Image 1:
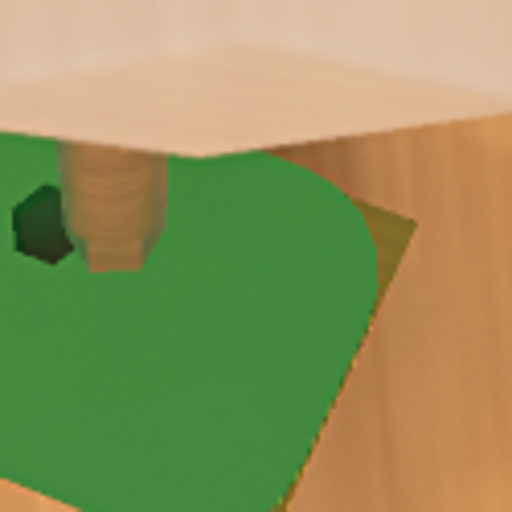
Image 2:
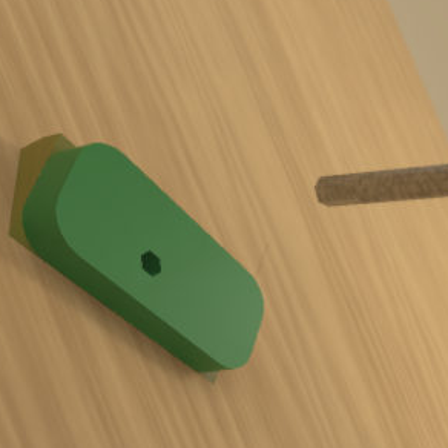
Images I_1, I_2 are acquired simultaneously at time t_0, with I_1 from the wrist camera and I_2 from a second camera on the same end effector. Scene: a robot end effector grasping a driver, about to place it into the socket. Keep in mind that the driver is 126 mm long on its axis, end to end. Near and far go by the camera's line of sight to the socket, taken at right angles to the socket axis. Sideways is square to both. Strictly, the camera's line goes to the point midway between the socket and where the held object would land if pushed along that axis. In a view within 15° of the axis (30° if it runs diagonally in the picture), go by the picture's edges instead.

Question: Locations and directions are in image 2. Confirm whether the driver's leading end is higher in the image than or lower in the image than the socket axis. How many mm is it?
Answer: 8.3 mm higher
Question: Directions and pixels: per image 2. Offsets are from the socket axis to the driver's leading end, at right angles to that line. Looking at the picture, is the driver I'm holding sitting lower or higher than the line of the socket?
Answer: higher
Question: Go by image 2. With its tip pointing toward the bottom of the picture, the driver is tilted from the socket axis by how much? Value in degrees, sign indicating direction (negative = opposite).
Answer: -4.6
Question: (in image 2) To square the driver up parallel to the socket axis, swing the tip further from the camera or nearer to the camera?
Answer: nearer
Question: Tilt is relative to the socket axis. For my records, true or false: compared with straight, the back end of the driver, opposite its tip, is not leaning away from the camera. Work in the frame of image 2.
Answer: True
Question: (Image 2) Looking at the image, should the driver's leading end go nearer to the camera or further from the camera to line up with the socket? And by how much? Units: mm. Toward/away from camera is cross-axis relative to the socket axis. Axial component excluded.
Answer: 5.4 mm further
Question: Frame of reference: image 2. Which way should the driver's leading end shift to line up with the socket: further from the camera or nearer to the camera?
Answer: further
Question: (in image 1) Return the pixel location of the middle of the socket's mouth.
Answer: (49, 224)
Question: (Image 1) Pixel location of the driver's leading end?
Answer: (115, 229)
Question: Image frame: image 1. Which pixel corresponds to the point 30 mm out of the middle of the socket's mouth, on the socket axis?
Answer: (15, 186)
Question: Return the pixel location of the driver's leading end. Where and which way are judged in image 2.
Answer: (322, 191)
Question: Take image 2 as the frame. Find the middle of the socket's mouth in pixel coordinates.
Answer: (151, 263)
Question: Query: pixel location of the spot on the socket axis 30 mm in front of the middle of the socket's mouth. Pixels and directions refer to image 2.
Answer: (255, 245)
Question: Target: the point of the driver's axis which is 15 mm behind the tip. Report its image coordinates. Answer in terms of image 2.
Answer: (383, 186)
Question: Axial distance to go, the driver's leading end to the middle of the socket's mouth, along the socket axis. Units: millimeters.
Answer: 54.2 mm
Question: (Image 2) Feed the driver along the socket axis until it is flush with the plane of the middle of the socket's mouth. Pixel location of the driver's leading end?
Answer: (121, 231)
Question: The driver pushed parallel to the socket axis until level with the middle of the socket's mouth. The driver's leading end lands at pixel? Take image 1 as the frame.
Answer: (159, 290)
